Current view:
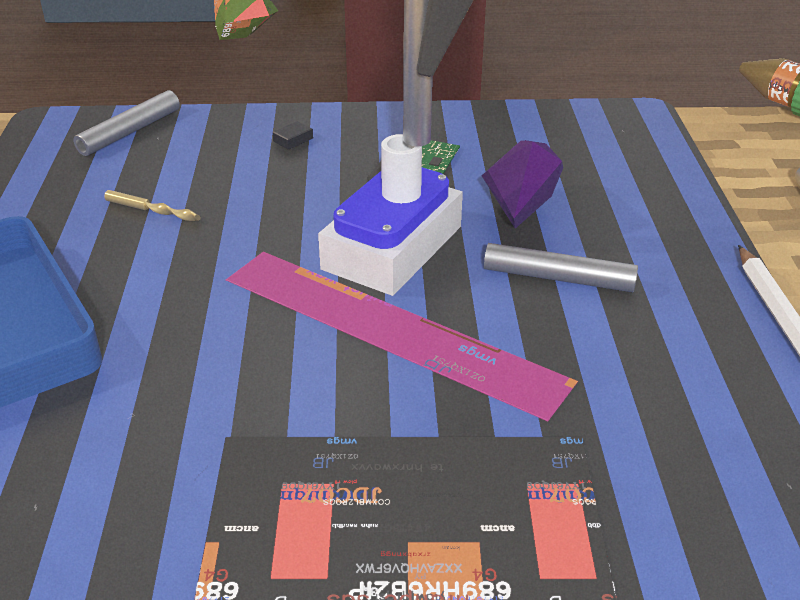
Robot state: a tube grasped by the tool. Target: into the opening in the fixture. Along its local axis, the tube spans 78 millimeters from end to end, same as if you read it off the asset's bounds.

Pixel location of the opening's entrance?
(401, 143)

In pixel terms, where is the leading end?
(416, 139)

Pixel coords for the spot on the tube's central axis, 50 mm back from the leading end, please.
(418, 47)

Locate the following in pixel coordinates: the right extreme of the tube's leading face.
(430, 139)

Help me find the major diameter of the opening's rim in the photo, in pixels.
29 px

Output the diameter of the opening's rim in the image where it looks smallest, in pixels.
14 px

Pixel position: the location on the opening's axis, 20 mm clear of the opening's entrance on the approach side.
(401, 108)

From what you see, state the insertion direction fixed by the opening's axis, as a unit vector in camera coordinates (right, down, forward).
[0.00, 0.79, 0.62]

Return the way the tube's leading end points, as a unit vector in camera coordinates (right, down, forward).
[0.00, 0.79, 0.62]

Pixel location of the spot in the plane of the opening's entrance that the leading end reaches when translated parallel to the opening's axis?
(416, 141)

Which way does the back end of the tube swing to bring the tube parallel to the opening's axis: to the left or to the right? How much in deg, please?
0°

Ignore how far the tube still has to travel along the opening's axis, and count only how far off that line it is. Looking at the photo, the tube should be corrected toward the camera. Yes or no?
Yes
